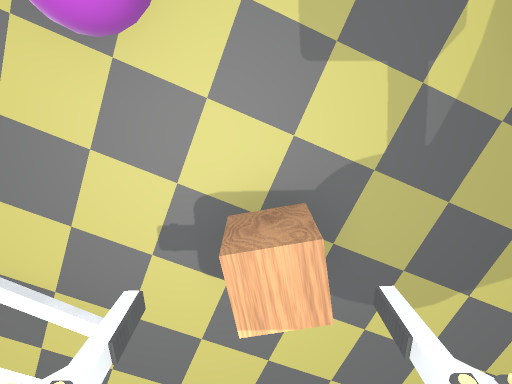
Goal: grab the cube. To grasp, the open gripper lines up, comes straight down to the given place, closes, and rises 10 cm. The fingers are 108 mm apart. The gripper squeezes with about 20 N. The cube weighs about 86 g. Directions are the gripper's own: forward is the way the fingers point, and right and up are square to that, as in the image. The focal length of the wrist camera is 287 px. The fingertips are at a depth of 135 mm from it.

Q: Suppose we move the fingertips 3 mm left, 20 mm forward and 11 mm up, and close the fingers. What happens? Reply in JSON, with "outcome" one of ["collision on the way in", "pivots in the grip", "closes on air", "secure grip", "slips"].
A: {"outcome": "secure grip"}
